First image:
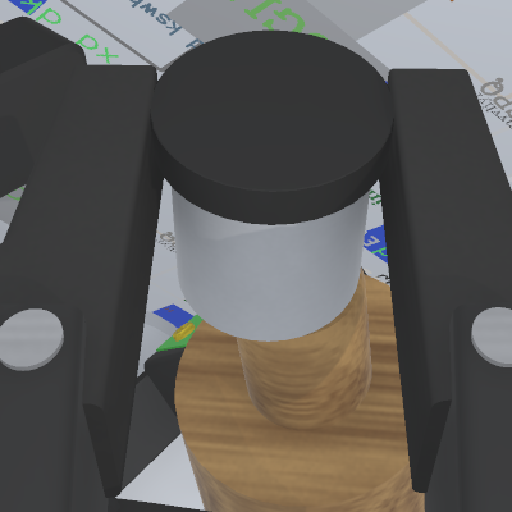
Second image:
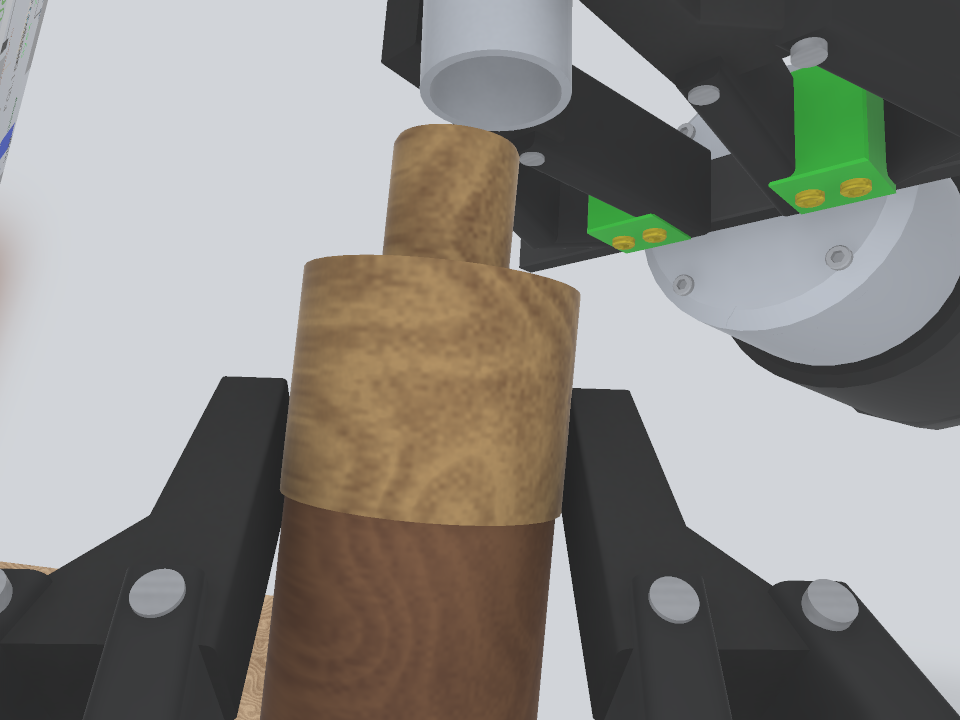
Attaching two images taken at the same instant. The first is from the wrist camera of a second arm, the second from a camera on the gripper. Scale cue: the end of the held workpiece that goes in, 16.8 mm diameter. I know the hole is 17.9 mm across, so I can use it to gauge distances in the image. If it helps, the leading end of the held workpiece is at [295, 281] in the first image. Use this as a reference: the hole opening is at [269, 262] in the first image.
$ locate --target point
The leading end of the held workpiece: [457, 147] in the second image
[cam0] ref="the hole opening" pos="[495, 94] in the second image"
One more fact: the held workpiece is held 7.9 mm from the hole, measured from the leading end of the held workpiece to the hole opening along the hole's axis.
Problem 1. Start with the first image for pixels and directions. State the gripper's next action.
Tilt the held workpiece's back end 7.4 deg to the left, pivoting on its tip. Shift the held workpiece 3.2 mm to the left and 3.7 mm nearer to the camera. Then guide it straight in.
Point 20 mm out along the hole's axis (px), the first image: [266, 365]
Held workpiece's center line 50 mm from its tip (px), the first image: [326, 494]
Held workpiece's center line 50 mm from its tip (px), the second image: [419, 525]
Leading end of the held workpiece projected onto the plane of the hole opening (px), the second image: [459, 92]
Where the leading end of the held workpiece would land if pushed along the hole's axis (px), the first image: [298, 238]

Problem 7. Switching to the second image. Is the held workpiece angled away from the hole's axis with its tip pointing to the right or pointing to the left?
Right

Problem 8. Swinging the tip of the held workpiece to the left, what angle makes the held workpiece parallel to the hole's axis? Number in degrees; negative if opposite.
3.9

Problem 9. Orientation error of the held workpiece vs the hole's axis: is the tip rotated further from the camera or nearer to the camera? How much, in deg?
Nearer, 6.5 deg

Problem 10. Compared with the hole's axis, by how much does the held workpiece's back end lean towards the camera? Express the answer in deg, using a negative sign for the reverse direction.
-6.5
